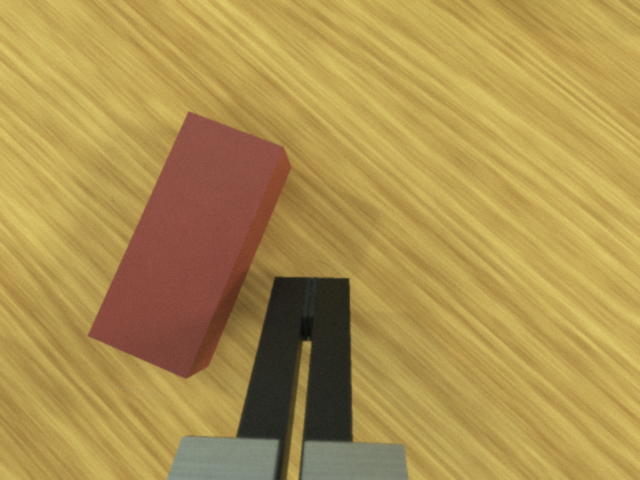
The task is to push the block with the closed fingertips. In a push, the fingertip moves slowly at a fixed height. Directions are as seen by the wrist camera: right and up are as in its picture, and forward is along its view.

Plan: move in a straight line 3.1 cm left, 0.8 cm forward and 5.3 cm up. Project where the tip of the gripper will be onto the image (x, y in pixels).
(232, 150)

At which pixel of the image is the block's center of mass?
(198, 243)

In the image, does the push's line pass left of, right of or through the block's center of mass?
Right of it

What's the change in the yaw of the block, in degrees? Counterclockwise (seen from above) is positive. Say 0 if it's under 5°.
35

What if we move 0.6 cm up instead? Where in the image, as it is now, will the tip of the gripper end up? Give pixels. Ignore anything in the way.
(312, 272)
